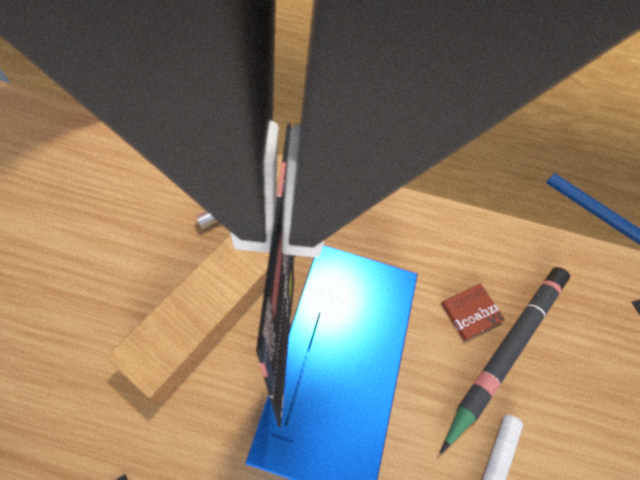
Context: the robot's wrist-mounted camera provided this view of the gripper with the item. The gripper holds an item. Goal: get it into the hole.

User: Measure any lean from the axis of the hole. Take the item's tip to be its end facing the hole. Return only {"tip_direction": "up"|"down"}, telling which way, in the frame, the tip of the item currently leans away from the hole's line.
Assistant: {"tip_direction": "down"}

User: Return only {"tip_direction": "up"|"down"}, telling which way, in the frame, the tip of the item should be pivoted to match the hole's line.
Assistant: {"tip_direction": "up"}

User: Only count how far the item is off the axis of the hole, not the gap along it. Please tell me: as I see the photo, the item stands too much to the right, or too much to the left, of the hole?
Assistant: Too much to the left

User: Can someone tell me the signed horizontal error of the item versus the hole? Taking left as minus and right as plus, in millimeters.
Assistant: -8 mm

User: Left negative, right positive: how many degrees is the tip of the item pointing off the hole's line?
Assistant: 2°

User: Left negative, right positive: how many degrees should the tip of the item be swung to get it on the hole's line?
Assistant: -2°

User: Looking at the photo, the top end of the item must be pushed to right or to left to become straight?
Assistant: right

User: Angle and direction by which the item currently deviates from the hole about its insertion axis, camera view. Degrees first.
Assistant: 13° counterclockwise

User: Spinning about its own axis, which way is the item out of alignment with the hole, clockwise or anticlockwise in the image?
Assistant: It's out anticlockwise.

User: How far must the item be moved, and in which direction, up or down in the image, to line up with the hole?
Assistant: 2 mm up

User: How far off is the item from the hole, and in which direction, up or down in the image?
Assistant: 2 mm down

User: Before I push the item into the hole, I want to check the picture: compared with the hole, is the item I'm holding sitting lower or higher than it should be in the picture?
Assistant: lower
